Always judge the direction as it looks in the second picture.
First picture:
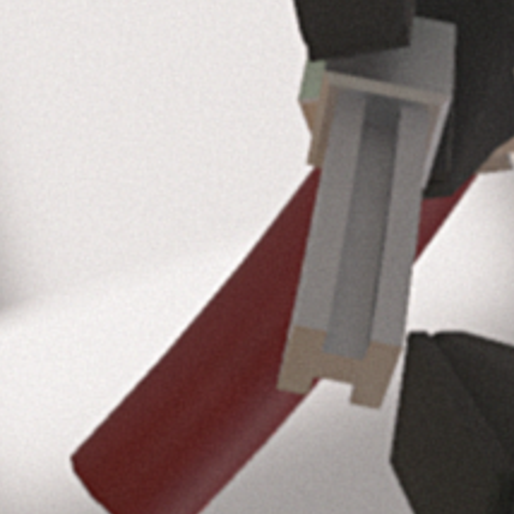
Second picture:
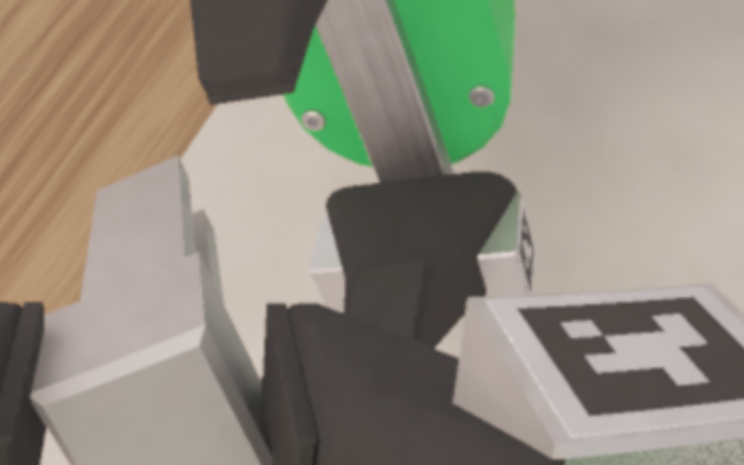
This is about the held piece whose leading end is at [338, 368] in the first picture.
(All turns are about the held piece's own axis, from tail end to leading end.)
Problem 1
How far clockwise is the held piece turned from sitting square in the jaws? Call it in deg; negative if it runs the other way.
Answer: -25
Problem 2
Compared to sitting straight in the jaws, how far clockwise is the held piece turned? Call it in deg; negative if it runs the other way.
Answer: -25
